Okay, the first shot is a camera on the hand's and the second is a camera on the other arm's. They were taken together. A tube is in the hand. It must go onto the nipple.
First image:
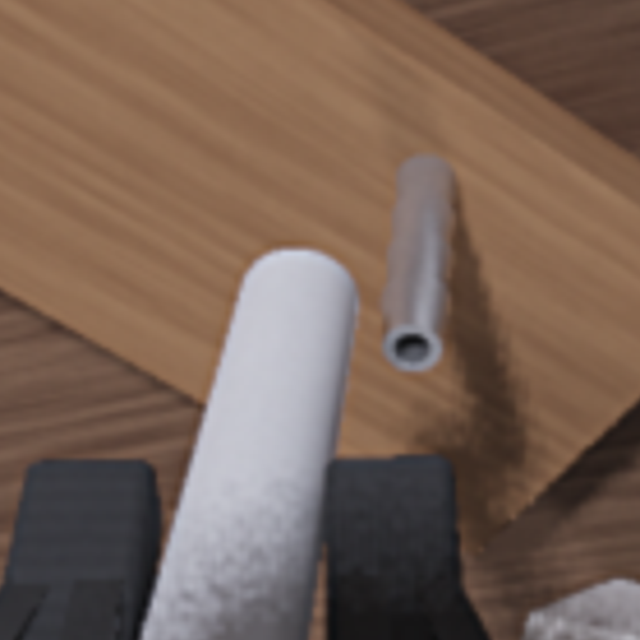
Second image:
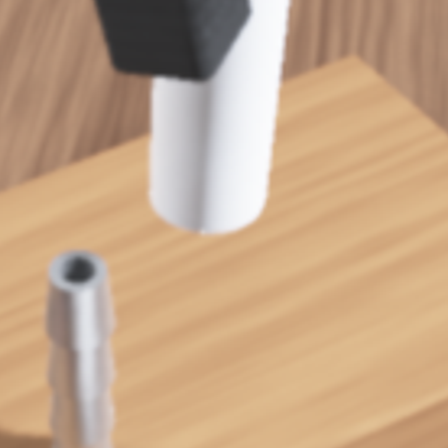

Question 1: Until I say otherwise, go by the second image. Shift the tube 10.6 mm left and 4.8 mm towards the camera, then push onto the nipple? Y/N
Yes. It's already straight, so go ahead.
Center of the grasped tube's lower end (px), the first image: [300, 297]
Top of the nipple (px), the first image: [412, 348]
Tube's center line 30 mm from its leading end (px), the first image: [237, 588]
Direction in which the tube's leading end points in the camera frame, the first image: [0.10, -0.51, 0.85]
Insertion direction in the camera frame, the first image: [0.10, -0.51, 0.85]
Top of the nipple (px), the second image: [77, 270]
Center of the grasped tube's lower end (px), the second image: [206, 196]
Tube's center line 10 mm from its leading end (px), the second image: [213, 102]
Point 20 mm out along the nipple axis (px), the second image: [73, 81]
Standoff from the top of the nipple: 4.2 mm
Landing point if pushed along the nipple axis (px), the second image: [203, 232]
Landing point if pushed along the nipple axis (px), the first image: [307, 267]
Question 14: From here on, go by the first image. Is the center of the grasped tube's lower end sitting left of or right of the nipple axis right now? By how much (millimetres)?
Left, 9.6 mm
